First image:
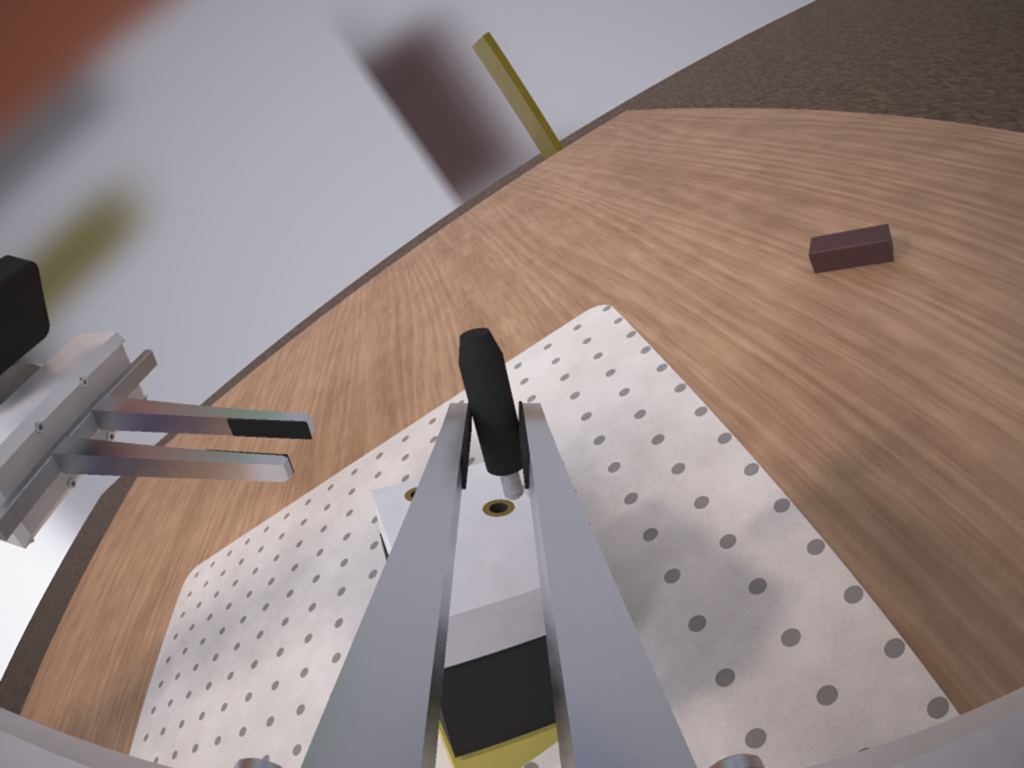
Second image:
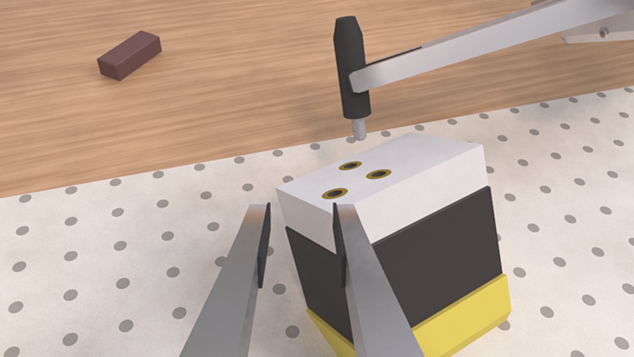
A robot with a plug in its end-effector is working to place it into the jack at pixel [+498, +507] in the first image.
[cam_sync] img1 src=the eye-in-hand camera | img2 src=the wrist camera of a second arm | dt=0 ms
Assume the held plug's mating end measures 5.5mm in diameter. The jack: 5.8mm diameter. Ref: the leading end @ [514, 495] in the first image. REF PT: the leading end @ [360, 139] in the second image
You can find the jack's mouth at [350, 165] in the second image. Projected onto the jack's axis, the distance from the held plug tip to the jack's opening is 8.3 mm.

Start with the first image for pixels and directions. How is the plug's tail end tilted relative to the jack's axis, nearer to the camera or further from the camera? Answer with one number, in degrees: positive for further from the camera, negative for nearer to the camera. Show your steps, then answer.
If it were straight, the plug would be seen about 59° from end-on
It's seen about 55° from end-on
Its tail end leans 59 - 55 = 4° nearer to the camera, so its leading end points further from the camera
Answer: -4
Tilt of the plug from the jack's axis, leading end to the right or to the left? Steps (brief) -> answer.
Leading end at [514, 495]
30 mm back along its center line: [491, 403]
If it were straight, that would be at [505, 398]
The difference has a component of 14.2 px to the left
At about 3.82 px/mm, that's 14.2 / 3.82 = 3.7 mm
Its tail end leans asin(3.7 / 30) = 7° that way, so its leading end points to the right
Answer: right
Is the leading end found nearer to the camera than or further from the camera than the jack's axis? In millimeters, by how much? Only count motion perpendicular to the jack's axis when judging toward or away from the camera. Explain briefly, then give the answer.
The first image: leading end at [514, 495], jack at [498, 507]
The second image: leading end at [360, 139], jack at [350, 165]
Let g be the gap along the axis, d the offset away from the first image's camera, and s the offset to the right in the first image
s ≈ 5.1 mm
In the first image it looks 2.9 mm out along the axis: 0.85 g + 0.53 d - 0.01 s = 2.9
In the second image it looks 6.6 mm across the axis (right is positive): -0.98 d - 0.19 s = 6.6
Solving: g = 8.3 mm, d = -7.7 mm
Answer: 7.7 mm nearer
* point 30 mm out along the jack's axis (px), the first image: [488, 417]
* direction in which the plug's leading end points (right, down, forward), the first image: [0.20, 0.90, 0.39]
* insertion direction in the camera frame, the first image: [0.09, 0.94, 0.33]
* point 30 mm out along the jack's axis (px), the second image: [334, 95]
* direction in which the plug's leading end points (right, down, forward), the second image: [0.15, 0.89, 0.43]
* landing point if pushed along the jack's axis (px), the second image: [364, 157]
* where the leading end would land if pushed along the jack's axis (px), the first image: [517, 519]
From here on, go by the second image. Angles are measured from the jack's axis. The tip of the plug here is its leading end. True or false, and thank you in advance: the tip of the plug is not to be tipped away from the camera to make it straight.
True
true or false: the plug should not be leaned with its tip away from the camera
true
